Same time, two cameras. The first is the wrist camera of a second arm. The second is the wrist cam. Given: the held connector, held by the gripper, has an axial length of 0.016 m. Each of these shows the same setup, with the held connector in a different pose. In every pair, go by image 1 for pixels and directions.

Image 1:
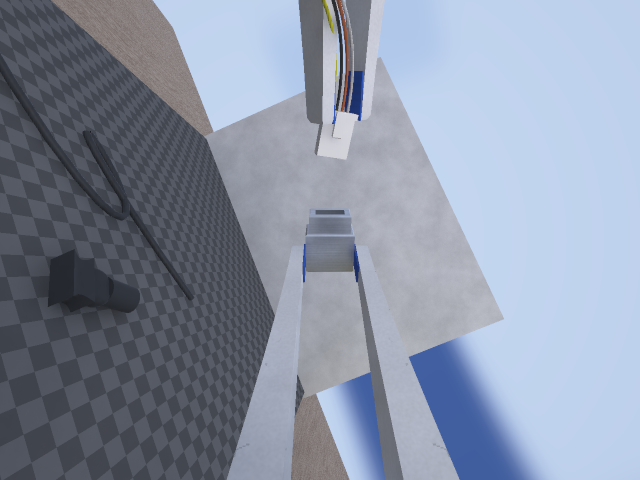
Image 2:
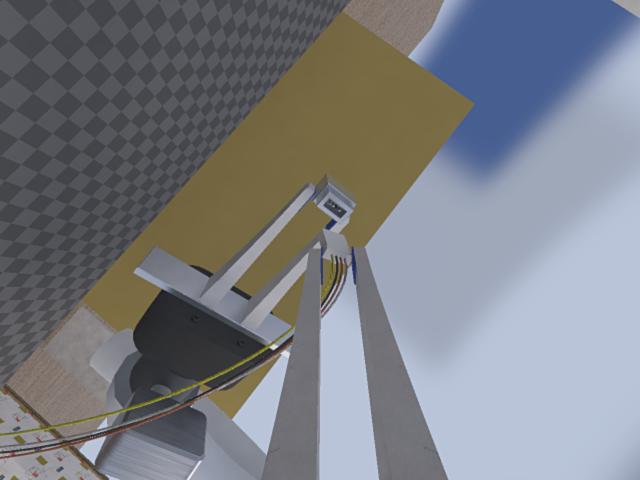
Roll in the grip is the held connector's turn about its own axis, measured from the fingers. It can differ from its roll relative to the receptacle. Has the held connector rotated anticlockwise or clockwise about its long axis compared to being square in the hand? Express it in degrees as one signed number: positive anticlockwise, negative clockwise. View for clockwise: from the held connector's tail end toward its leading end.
-27.9
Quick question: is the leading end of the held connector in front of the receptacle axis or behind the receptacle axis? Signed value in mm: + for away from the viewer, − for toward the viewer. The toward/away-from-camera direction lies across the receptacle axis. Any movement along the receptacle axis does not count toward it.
-4.6
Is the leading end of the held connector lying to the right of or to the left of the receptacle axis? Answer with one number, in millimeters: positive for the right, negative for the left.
-0.2
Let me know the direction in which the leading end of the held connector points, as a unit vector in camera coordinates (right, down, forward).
[-0.19, 0.90, 0.40]
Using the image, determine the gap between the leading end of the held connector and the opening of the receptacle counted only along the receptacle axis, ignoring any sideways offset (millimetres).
22.6 mm

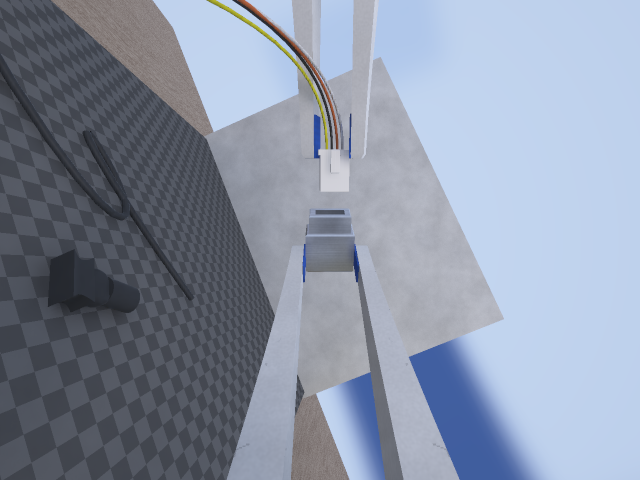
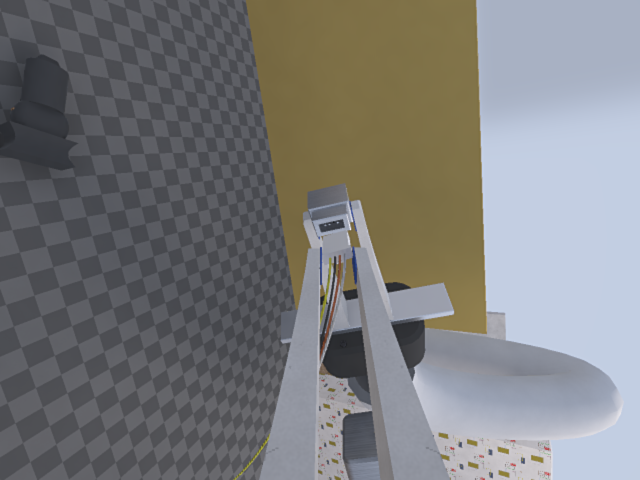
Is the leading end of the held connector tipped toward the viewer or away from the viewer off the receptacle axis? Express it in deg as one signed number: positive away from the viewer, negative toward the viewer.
-10.9
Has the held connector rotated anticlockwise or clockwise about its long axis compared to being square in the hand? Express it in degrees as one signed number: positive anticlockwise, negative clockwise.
17.2
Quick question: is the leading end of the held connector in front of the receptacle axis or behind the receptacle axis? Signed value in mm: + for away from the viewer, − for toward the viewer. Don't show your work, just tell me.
0.1
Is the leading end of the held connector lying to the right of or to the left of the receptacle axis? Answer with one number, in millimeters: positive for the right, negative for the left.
1.5
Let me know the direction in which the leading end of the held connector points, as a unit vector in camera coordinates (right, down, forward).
[-0.01, 0.97, 0.22]
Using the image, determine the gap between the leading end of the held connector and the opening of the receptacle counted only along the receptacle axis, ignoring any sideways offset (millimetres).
8.5 mm

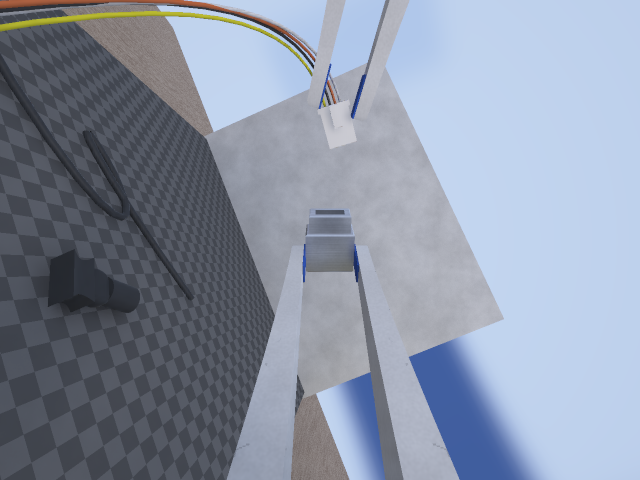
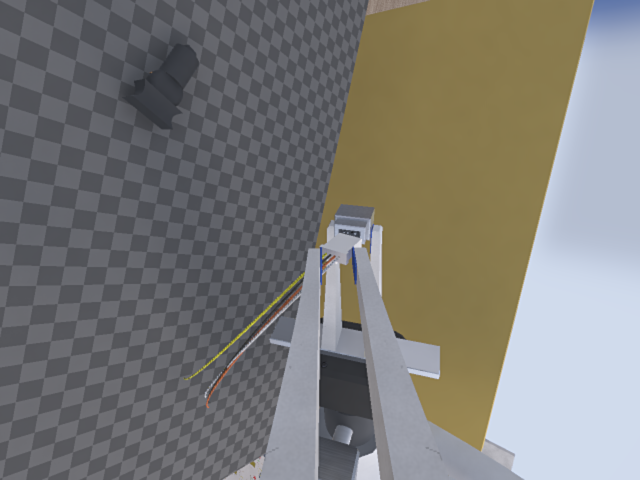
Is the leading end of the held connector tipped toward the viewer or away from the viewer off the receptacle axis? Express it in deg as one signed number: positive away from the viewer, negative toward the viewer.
-0.2
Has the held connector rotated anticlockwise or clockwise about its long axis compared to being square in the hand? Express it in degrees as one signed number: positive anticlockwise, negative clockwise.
-0.7
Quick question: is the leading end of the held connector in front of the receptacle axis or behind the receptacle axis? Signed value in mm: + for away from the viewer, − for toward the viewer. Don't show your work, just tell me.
11.1
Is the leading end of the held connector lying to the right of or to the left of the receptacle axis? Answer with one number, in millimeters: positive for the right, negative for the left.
4.7
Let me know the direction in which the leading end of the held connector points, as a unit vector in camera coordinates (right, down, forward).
[0.28, 0.89, 0.37]
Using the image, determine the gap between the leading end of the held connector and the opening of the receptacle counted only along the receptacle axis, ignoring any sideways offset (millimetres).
24.6 mm

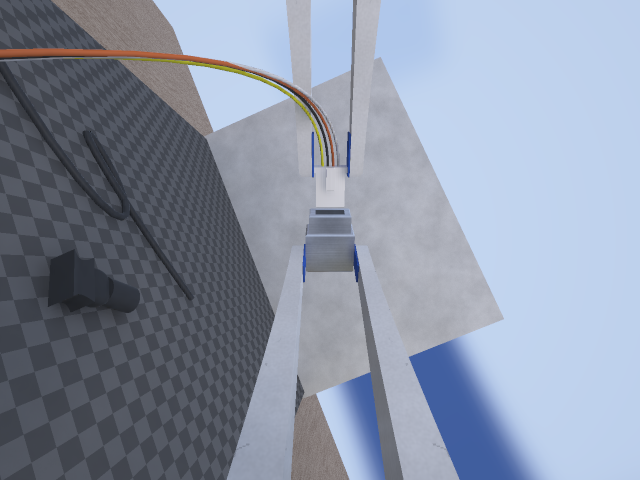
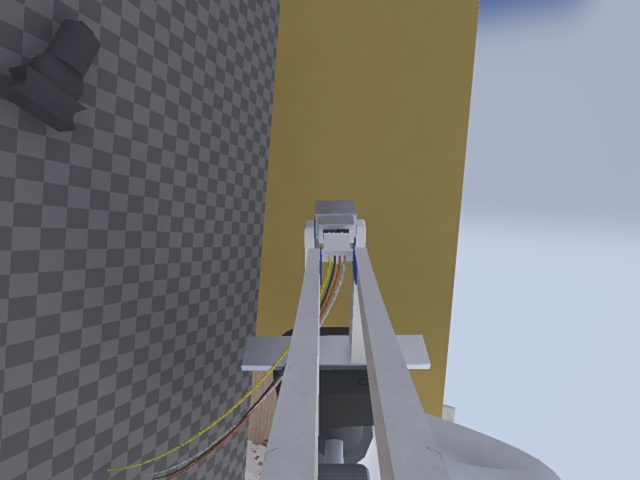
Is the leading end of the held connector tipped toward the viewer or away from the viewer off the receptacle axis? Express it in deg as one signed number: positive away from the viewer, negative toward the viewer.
0.0
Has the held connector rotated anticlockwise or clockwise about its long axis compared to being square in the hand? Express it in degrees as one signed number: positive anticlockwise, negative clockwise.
0.0
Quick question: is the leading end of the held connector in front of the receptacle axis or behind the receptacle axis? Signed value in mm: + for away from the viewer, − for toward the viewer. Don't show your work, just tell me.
0.0
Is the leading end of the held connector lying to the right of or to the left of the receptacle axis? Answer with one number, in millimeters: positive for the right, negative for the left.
0.0
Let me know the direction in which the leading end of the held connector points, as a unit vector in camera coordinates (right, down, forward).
[0.00, 0.92, 0.40]
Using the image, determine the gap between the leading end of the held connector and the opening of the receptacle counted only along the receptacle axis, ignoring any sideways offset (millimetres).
2.6 mm

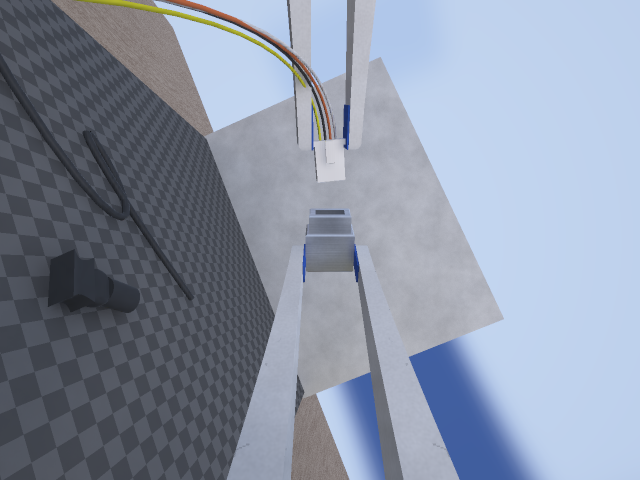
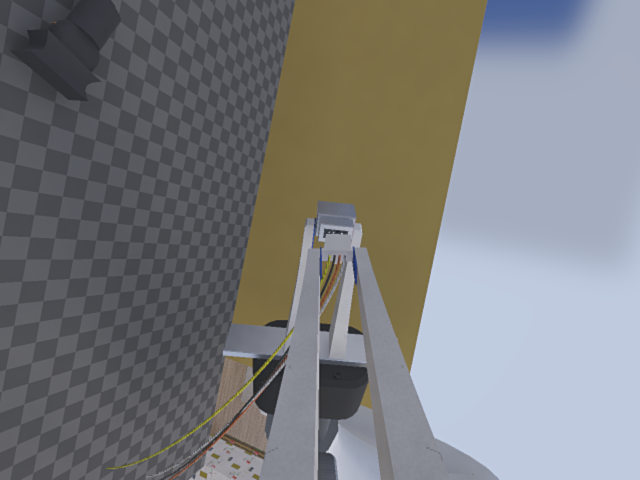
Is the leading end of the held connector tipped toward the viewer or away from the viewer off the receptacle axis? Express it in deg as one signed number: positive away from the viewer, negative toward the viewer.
-2.6
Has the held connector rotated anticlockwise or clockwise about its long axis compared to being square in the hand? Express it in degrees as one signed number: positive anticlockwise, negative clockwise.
-0.1
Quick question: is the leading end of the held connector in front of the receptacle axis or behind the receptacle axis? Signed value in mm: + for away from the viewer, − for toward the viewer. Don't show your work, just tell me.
4.6
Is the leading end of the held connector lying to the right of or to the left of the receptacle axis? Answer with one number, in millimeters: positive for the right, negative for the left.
0.2
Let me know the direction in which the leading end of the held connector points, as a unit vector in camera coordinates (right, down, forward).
[0.08, 0.93, 0.36]
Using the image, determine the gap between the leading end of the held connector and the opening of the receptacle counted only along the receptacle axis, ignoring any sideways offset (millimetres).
11.7 mm

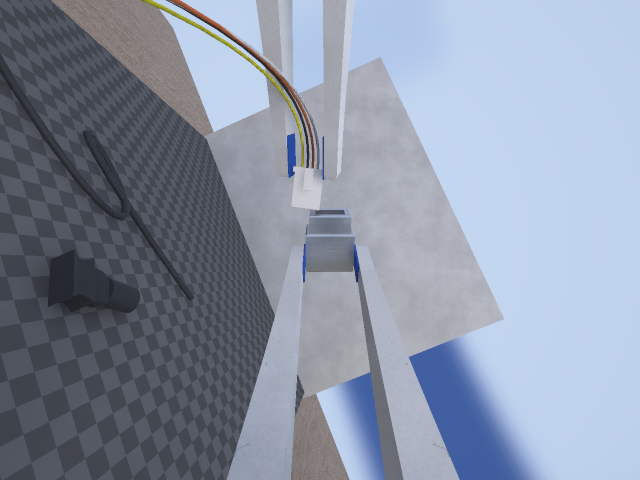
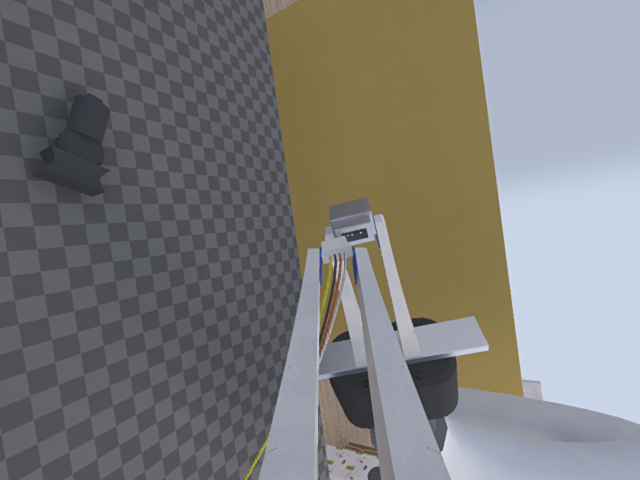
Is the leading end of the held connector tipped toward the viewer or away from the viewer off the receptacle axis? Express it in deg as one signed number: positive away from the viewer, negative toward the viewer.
-12.7
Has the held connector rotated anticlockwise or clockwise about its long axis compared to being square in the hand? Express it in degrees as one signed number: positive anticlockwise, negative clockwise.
13.9
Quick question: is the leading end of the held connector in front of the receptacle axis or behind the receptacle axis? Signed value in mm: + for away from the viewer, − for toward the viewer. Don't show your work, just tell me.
-0.3
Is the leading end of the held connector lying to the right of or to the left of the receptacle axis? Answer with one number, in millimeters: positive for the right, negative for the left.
-9.8
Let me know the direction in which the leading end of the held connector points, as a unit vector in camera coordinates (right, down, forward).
[-0.12, 0.97, 0.19]
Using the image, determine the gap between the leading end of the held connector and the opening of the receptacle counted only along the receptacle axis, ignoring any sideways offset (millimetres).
1.7 mm
